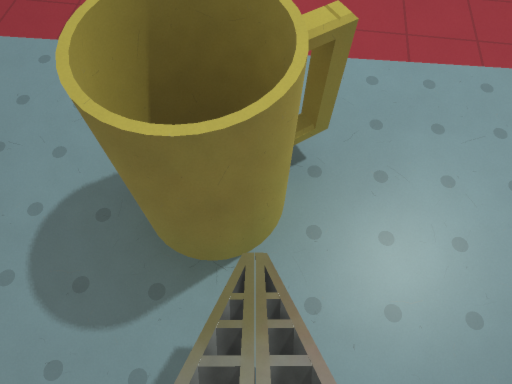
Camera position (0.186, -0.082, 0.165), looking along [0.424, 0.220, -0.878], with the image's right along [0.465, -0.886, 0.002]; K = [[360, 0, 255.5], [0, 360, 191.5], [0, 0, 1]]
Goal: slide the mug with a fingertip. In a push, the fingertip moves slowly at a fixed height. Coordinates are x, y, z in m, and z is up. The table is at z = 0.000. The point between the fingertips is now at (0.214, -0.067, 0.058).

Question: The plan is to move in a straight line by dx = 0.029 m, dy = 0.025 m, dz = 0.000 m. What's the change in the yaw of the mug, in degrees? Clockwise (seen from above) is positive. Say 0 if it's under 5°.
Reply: 0

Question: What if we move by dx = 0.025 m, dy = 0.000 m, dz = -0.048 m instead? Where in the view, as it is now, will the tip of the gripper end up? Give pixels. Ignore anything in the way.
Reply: (280, 252)

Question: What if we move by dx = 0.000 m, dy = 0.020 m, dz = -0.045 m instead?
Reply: (213, 278)

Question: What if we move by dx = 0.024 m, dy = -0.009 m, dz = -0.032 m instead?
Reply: (301, 251)

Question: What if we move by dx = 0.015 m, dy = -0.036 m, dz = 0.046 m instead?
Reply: (463, 217)

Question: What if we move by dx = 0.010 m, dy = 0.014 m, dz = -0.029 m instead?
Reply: (233, 253)

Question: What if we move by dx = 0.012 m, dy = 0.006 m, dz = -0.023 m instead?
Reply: (257, 252)

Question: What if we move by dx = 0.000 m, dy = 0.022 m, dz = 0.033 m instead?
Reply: (174, 189)
